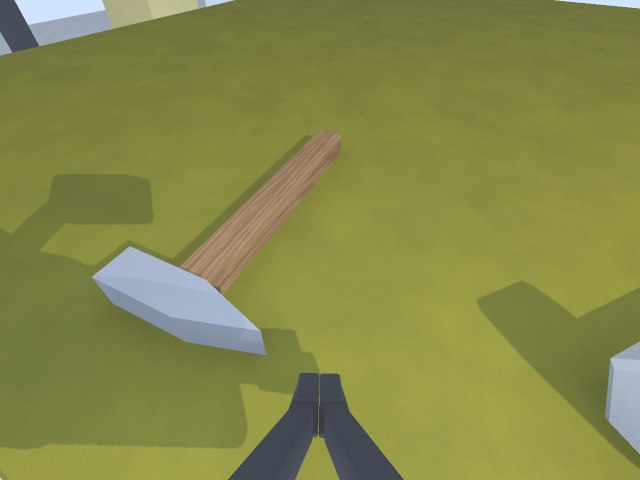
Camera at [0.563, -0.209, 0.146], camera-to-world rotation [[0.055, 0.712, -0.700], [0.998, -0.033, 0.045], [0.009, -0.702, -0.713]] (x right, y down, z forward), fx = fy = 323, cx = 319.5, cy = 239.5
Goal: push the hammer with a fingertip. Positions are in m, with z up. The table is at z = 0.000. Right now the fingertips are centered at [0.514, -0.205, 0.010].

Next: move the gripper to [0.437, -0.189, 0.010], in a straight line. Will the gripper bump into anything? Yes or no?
No
